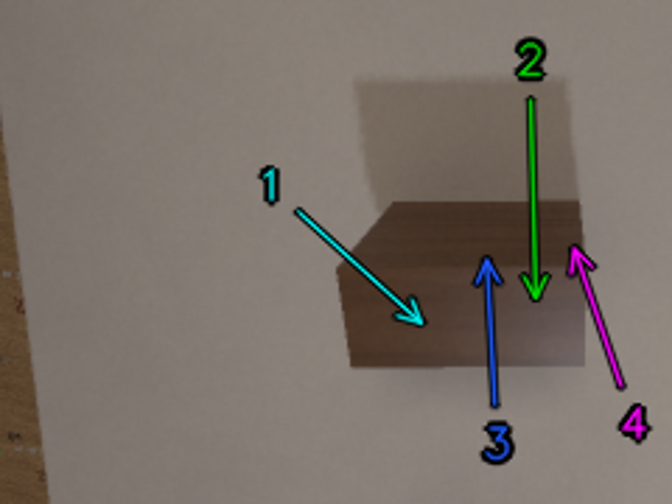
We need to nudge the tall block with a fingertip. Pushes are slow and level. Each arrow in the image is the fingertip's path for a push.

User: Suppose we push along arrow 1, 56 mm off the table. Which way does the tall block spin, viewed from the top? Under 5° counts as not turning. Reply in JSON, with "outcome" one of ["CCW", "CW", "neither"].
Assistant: {"outcome": "CCW"}
